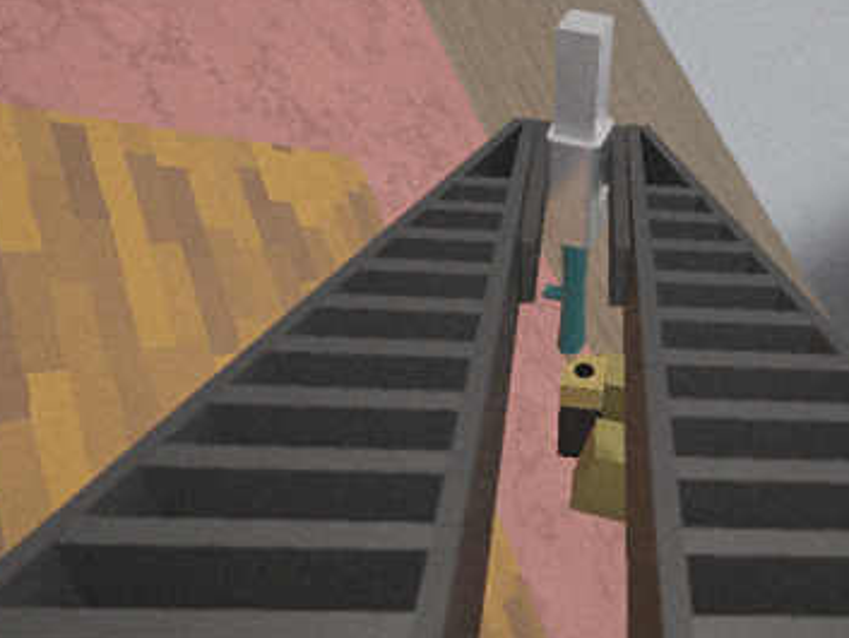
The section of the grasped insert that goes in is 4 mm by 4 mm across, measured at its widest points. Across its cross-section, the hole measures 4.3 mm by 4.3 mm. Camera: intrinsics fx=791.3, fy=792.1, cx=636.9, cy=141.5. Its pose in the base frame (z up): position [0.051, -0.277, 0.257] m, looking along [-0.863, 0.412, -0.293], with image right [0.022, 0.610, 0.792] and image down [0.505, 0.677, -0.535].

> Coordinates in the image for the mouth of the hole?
(584, 370)
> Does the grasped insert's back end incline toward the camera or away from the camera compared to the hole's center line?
toward
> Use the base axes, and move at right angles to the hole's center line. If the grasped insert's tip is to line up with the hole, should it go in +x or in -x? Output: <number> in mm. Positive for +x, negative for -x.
-5.9
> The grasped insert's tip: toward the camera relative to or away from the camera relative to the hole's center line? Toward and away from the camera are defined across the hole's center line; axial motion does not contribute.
toward
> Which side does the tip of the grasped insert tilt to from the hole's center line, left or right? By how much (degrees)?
right, 0.3 degrees
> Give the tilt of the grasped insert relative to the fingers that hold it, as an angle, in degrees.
86.8 degrees
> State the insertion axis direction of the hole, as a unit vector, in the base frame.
[-0.03, 0.74, -0.67]
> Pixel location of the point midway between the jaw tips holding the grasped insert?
(580, 150)
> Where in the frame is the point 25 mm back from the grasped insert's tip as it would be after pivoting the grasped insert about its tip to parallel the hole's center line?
(575, 264)
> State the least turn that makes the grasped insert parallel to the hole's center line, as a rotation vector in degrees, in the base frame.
[0, -2, -2]
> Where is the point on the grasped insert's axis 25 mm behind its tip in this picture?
(574, 268)
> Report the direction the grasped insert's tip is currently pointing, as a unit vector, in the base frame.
[-0.07, 0.74, -0.67]
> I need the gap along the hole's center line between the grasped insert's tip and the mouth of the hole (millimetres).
9.8 mm
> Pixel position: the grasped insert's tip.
(570, 359)
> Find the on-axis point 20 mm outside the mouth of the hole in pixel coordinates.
(588, 302)
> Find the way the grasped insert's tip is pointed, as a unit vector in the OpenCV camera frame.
[-0.08, 0.82, 0.56]
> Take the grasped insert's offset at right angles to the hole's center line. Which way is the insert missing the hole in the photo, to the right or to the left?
It's missing it to the left.
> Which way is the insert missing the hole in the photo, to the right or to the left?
It's missing it to the left.
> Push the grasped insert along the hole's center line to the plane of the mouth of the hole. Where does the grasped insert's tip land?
(569, 392)
